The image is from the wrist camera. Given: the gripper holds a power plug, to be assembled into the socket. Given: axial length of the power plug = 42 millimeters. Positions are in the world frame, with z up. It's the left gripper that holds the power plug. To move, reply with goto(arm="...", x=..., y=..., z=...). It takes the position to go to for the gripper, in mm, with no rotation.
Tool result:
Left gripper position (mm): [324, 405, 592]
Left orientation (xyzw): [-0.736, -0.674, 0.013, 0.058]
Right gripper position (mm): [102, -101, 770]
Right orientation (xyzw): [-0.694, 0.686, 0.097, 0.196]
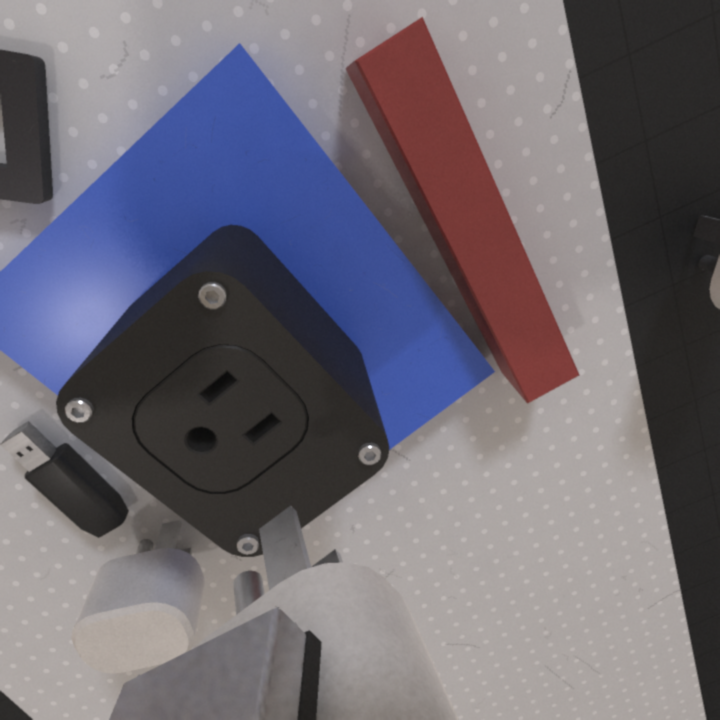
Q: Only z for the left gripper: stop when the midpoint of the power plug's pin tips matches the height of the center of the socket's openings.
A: goto(arm="left", x=324, y=405, z=563)
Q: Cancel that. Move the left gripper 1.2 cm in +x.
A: goto(arm="left", x=336, y=405, z=592)
